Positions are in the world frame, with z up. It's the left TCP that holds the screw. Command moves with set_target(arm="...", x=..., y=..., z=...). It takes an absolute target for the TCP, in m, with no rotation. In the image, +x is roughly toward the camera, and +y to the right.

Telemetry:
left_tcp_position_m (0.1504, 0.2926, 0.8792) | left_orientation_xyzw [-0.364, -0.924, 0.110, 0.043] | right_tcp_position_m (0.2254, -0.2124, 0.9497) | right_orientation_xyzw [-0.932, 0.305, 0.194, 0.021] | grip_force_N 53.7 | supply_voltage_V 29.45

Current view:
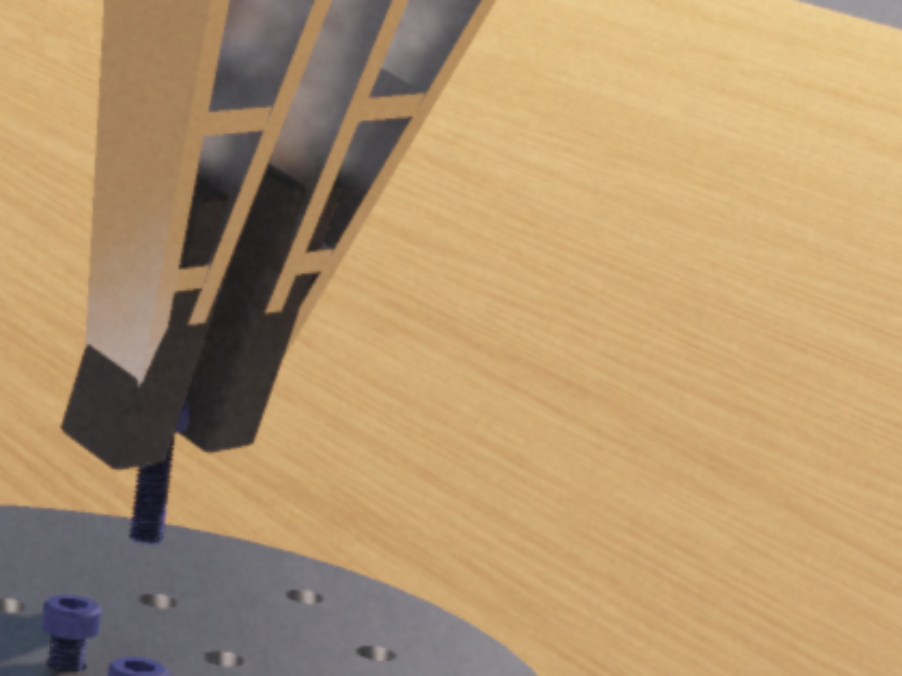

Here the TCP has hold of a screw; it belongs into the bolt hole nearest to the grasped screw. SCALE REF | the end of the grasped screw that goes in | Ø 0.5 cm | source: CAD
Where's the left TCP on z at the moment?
0.8792
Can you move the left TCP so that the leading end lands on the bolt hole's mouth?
set_target(arm="left", x=0.1505, y=0.2953, z=0.8702)
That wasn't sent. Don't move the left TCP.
set_target(arm="left", x=0.1504, y=0.2926, z=0.8792)
